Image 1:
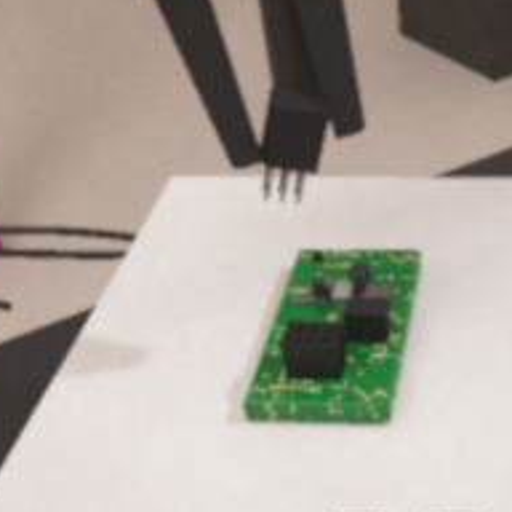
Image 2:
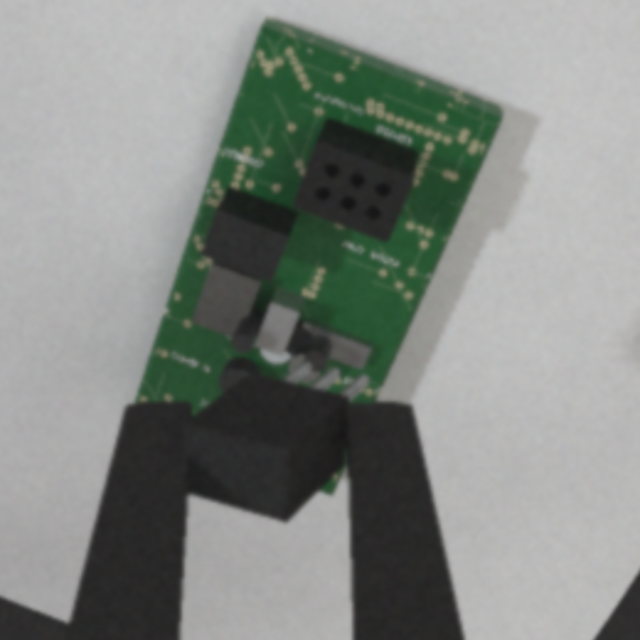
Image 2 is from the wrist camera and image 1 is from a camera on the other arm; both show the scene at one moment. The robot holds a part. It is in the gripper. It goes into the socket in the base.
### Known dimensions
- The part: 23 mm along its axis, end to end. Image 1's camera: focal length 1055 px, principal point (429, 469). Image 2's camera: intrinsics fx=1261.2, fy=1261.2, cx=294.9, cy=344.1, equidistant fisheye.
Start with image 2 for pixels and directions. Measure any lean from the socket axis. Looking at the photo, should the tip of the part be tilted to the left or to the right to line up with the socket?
To the left.
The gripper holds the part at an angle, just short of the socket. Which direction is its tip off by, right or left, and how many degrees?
Right, 19 degrees
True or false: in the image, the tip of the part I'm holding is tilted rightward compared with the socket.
True
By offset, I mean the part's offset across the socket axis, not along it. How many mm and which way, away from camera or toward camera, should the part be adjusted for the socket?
10.9 mm toward the camera.
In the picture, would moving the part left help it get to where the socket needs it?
Yes
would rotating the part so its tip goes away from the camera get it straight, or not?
no
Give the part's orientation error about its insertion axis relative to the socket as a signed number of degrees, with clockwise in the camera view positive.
-19°
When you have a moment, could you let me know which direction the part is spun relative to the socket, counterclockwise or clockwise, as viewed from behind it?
Counterclockwise
